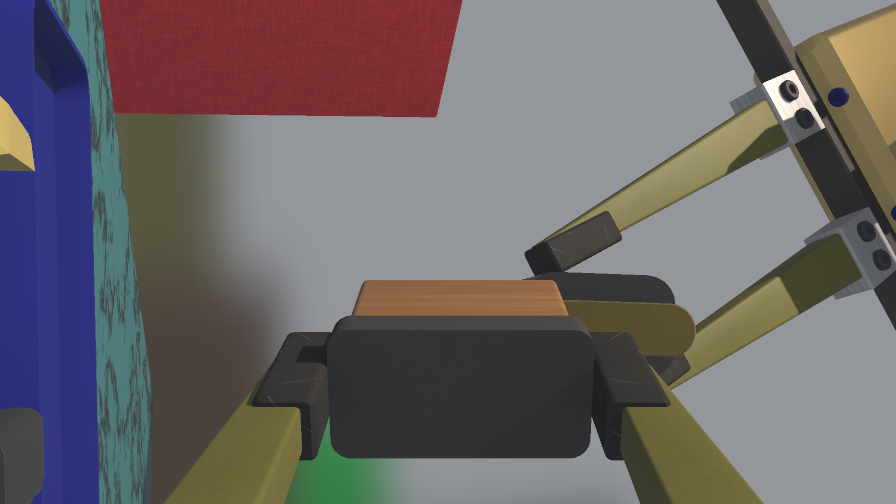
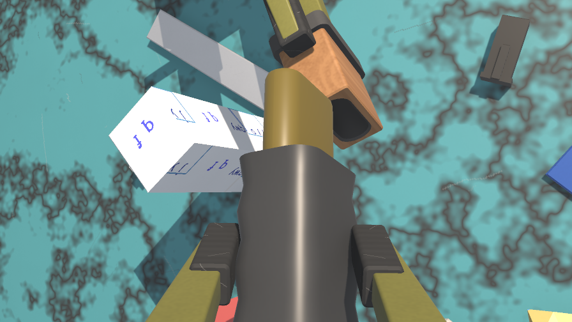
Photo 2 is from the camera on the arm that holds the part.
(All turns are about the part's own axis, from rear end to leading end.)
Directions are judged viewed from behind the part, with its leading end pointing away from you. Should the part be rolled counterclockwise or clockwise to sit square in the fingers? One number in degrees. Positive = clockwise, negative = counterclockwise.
29

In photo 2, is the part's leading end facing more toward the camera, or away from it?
Away

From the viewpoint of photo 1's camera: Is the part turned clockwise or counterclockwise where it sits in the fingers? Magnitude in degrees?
29° clockwise
